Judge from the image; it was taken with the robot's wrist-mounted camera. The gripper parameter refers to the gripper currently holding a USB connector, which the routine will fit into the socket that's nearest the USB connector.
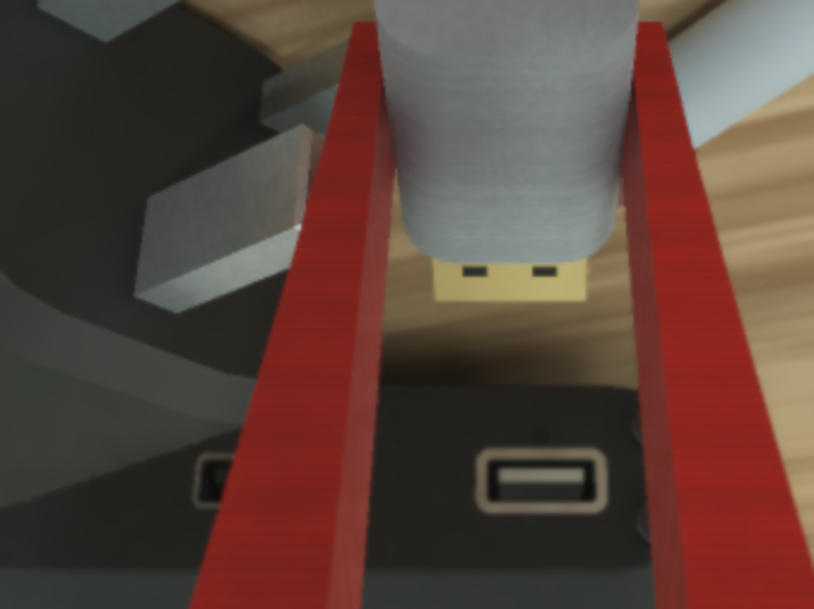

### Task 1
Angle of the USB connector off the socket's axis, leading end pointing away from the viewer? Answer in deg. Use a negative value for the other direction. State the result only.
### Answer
0

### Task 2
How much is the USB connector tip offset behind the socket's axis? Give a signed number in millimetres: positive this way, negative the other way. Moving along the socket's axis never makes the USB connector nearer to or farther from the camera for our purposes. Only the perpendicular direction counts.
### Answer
-4

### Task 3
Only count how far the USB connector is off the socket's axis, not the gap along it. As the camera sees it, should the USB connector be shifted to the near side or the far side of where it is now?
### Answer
the far side

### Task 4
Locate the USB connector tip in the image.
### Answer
x=510, y=276

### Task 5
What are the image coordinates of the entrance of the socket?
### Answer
x=541, y=480

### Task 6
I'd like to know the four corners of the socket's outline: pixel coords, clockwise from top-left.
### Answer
x=486, y=458, x=595, y=458, x=597, y=503, x=486, y=503

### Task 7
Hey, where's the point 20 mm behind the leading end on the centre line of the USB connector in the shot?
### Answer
x=508, y=151

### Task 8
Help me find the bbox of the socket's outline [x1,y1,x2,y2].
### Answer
[486, 458, 597, 503]

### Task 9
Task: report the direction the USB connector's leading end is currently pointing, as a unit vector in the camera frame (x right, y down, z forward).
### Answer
[0.01, 0.56, 0.83]

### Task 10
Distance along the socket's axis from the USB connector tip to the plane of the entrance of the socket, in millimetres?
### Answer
64 mm

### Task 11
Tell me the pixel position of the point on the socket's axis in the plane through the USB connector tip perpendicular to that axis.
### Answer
x=555, y=230

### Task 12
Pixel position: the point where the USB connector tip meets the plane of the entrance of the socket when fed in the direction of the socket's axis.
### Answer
x=509, y=516
